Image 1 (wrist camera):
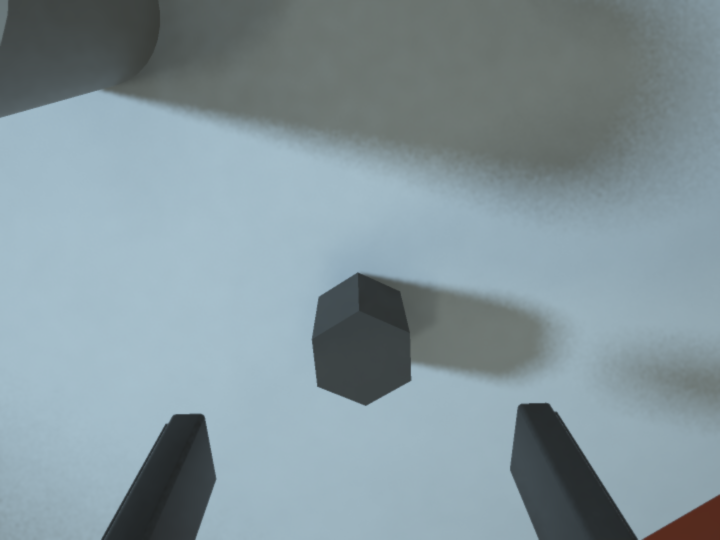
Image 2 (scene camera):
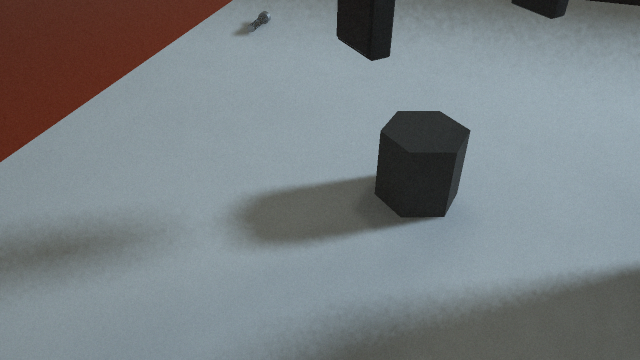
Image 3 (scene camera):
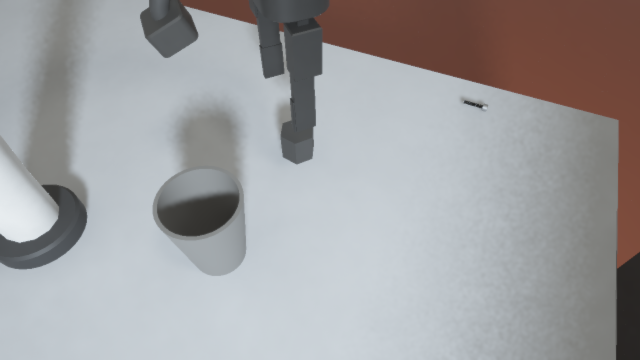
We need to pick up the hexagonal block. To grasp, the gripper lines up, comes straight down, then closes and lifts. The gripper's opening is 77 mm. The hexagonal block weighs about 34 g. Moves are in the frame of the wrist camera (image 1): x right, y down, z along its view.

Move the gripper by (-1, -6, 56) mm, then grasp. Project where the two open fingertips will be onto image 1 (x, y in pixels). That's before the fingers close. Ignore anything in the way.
(257, 373) and (461, 367)

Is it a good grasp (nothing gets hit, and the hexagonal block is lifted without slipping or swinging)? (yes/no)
yes

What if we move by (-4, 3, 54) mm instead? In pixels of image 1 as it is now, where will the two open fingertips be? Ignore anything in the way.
(247, 400) and (453, 393)

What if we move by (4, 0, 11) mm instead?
(237, 432) and (514, 424)

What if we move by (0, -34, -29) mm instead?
(161, 329) and (563, 317)

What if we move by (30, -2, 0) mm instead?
(330, 439) and (631, 430)

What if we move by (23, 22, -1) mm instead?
(299, 535) and (603, 525)

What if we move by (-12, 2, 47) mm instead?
(220, 402) and (435, 395)

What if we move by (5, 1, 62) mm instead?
(275, 389) and (472, 383)

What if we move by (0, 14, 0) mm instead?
(211, 502) and (512, 492)
